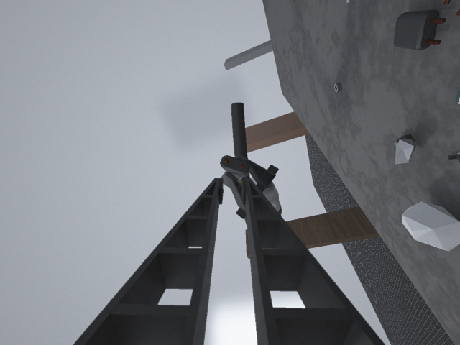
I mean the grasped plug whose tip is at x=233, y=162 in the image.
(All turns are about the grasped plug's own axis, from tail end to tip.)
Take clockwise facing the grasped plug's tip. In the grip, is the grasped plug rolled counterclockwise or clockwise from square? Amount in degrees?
18° counterclockwise
